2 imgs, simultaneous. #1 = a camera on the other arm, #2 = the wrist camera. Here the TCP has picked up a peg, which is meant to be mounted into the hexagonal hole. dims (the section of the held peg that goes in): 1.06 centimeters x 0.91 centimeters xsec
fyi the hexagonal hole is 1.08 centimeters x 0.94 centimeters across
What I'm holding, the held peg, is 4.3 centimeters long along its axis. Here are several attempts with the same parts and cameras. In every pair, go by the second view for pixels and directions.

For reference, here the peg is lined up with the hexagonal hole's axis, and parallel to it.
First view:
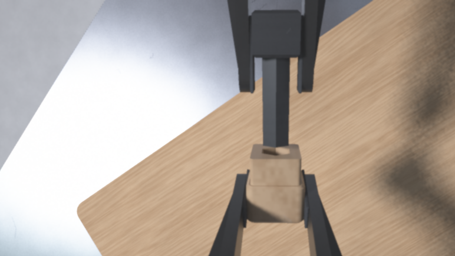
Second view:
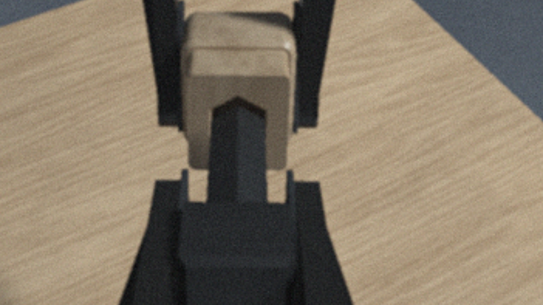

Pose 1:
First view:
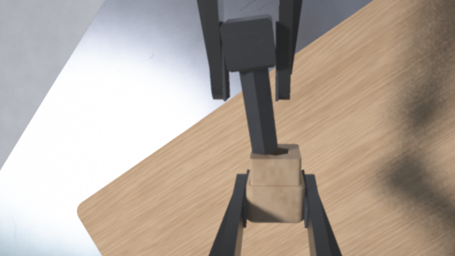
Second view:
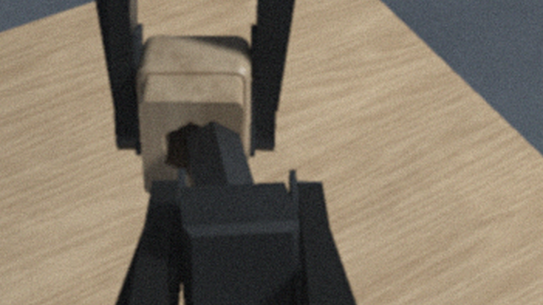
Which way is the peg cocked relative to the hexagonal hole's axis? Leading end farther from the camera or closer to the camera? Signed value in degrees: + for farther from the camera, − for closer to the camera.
10
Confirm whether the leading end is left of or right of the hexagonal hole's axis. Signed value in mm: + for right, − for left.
3.7
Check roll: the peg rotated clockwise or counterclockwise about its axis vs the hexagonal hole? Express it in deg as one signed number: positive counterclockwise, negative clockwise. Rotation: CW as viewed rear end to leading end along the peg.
0
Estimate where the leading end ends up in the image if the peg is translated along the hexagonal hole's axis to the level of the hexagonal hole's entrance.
[213, 145]
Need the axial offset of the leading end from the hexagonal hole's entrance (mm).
1.1 mm
